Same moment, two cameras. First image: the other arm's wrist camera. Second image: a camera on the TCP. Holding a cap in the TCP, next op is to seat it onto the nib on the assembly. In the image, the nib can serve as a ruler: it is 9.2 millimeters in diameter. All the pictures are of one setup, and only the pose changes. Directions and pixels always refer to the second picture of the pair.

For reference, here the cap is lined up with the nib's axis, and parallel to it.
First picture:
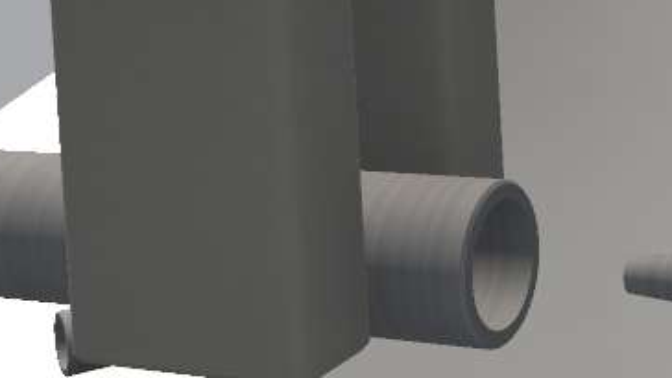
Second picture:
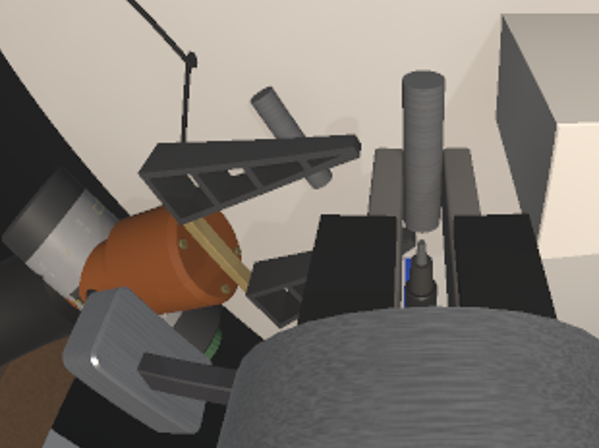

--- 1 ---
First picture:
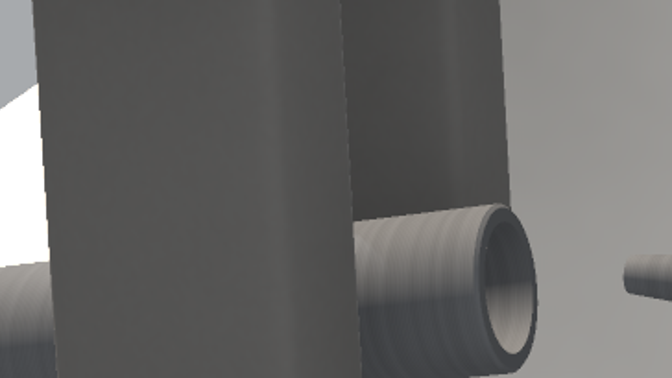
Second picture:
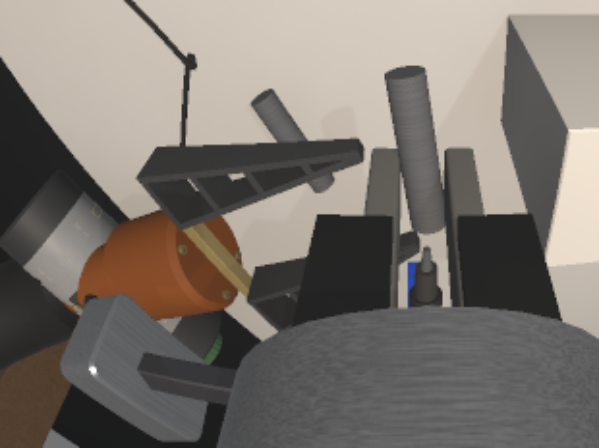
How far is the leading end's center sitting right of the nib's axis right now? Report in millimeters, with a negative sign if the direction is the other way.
1
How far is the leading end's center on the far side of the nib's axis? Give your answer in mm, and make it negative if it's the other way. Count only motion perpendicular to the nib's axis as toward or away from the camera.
2

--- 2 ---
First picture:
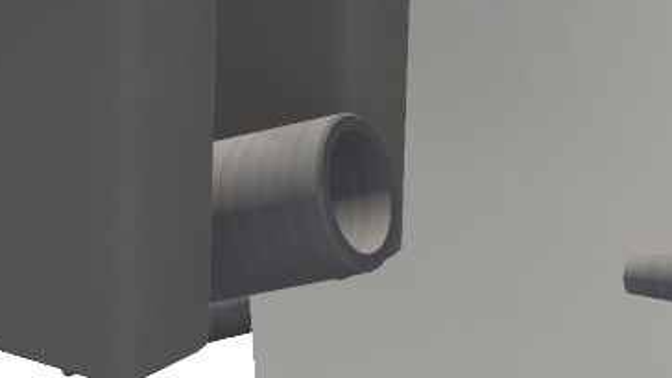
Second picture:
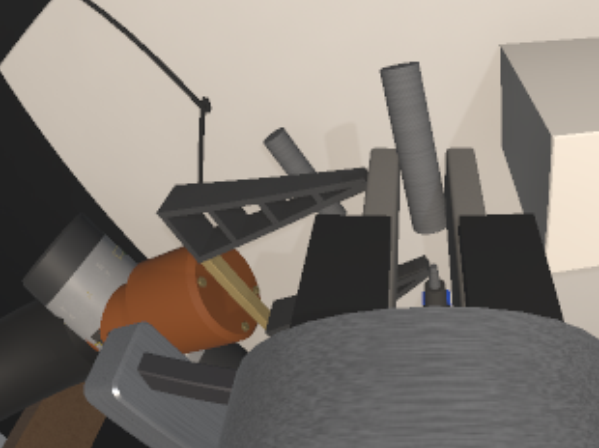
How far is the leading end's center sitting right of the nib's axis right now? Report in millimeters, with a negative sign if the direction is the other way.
0
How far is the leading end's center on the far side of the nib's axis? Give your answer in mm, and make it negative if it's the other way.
-5

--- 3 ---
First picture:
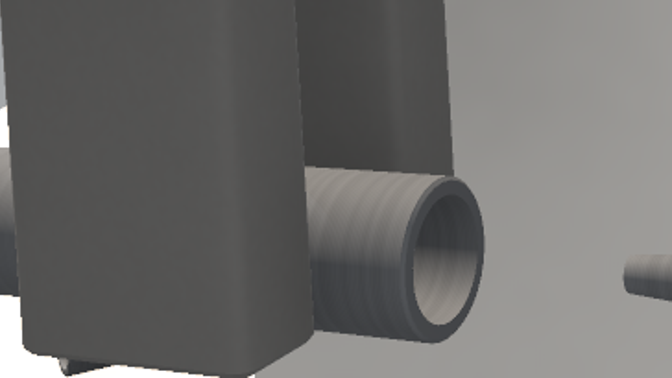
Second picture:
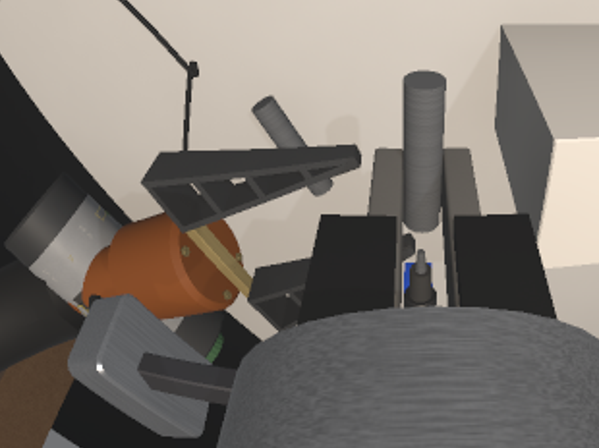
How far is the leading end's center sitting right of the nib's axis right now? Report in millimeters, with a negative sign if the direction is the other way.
0
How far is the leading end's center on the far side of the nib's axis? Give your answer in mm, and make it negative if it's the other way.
0

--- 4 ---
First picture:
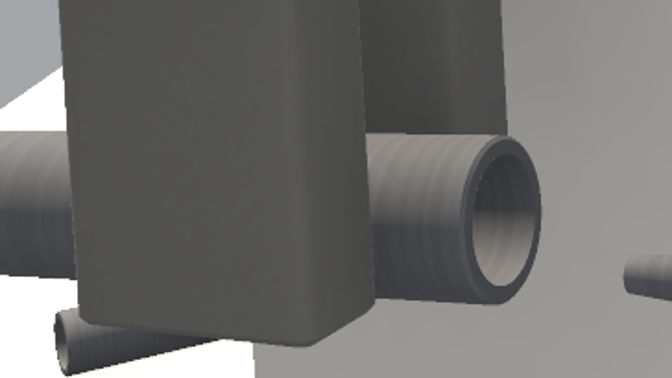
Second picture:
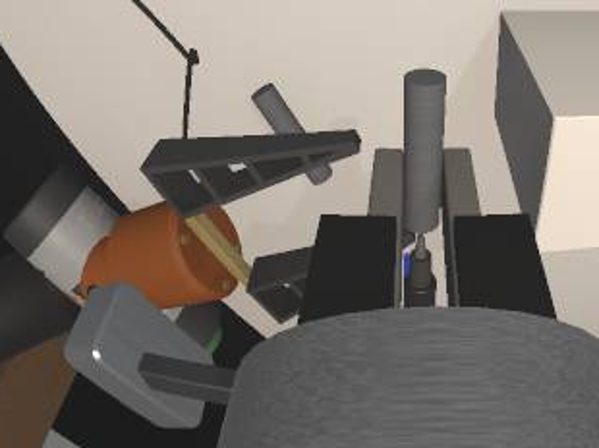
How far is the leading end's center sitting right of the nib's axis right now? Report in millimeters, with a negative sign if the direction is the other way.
0
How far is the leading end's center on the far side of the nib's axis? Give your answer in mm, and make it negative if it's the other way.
-3

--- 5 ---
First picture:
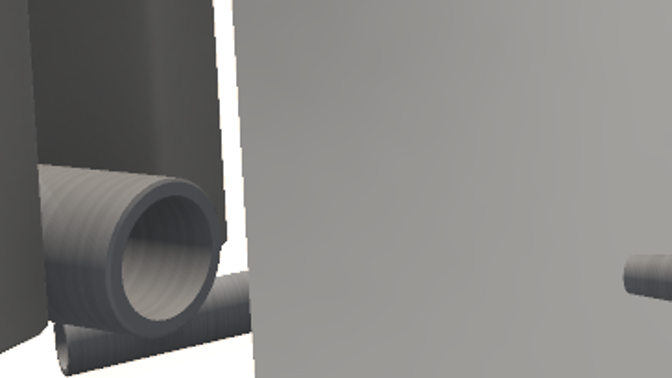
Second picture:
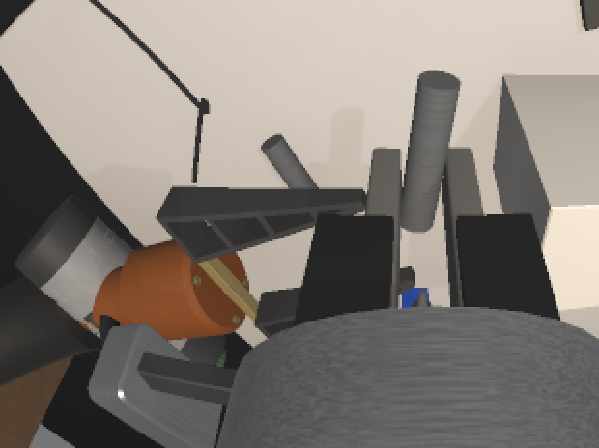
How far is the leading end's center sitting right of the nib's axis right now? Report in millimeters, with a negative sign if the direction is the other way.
-4
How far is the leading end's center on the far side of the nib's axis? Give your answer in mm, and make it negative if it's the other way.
0
